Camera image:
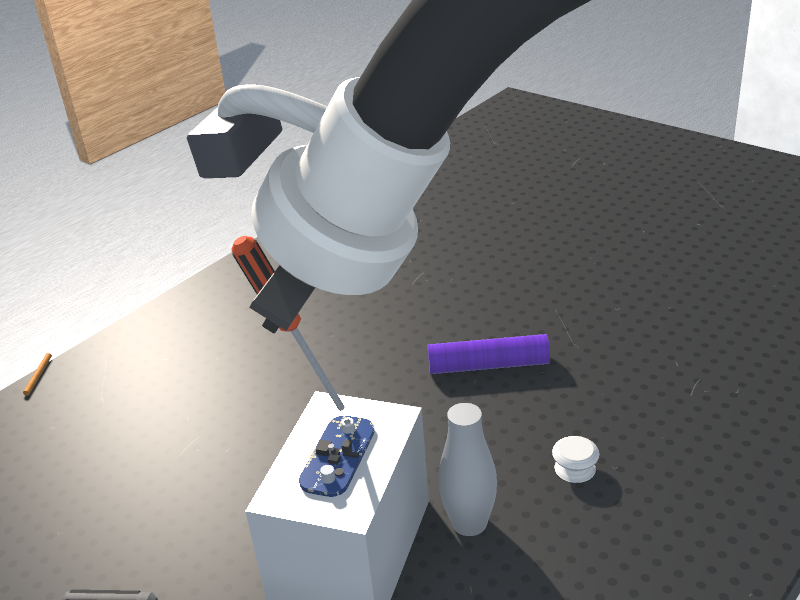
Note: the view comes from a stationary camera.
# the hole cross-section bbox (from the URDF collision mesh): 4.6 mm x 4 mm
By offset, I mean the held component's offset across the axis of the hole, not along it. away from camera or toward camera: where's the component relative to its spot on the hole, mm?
away from camera, 7 mm
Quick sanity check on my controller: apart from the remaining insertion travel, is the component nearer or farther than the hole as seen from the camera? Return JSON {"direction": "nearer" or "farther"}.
{"direction": "farther"}
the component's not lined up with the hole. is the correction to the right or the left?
to the right
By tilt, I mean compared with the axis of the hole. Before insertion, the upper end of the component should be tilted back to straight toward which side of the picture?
Right
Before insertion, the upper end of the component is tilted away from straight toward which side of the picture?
Left
